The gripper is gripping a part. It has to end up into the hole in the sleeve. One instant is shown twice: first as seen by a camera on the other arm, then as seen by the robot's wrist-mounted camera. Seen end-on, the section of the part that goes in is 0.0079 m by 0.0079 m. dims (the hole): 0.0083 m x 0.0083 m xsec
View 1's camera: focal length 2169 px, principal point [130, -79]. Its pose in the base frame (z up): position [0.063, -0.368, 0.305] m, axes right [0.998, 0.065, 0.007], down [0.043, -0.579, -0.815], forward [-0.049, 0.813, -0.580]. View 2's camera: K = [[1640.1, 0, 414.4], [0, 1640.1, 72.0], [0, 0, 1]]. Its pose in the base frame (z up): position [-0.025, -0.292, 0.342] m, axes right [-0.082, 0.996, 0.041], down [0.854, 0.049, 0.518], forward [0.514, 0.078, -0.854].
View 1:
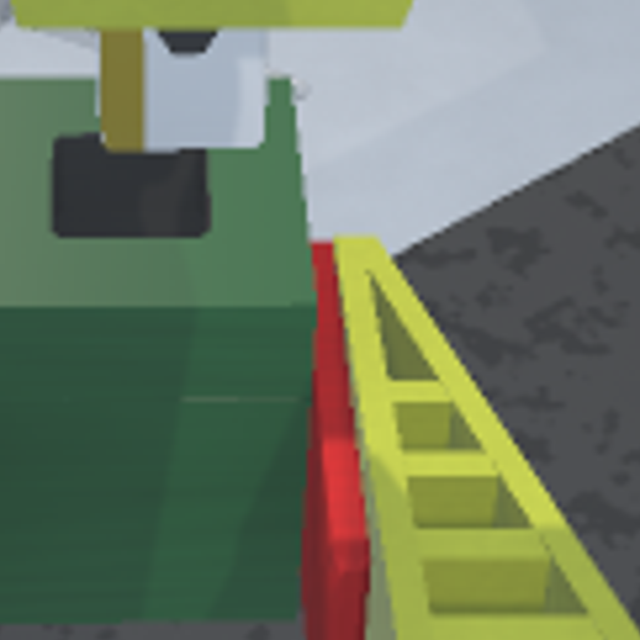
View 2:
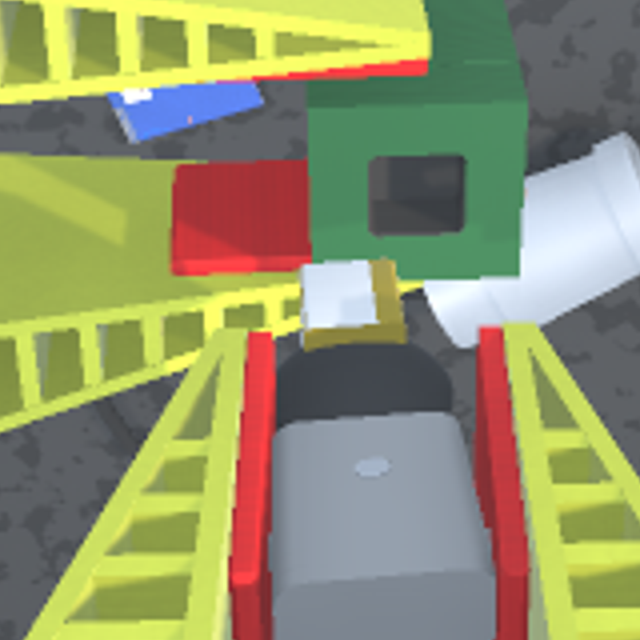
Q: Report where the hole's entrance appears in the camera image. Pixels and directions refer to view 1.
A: [130, 184]
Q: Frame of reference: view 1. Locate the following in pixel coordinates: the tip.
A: [179, 102]
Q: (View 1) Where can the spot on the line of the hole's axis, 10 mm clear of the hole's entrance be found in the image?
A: [130, 36]
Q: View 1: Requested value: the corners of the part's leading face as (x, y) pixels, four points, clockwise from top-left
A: [98, 58], [254, 54], [265, 149], [100, 153]
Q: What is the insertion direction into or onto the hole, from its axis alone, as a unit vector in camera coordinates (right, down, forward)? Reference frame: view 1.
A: [0.00, 0.83, 0.56]
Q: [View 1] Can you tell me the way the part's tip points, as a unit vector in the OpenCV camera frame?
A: [0.01, 0.85, 0.52]
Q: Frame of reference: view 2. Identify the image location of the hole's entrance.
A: [417, 196]
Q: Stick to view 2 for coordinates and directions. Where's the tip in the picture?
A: [347, 297]
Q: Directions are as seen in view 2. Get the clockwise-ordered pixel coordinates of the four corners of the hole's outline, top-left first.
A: [369, 158], [465, 155], [463, 233], [369, 236]
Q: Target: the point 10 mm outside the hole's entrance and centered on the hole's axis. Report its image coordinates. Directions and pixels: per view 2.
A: [425, 266]
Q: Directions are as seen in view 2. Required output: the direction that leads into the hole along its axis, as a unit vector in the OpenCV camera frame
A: [-0.07, -0.51, 0.86]
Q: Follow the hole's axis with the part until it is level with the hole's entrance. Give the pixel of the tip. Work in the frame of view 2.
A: [343, 220]
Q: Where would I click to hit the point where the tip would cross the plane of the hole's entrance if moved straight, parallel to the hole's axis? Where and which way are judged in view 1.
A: [177, 266]
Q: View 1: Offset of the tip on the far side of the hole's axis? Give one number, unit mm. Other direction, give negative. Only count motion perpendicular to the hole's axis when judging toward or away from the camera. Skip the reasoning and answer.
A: -6.4
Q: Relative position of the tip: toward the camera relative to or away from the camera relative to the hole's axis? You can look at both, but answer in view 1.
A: toward
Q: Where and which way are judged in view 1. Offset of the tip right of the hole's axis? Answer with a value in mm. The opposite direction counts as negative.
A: 2.5
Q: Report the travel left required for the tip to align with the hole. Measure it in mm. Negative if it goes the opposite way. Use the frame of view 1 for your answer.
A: 2.5
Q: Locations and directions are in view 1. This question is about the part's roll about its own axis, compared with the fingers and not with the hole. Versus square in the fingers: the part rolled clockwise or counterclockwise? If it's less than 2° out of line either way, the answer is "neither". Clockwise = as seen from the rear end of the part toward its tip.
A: neither
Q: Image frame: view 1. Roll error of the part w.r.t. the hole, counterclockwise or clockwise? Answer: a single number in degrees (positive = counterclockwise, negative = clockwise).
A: 1
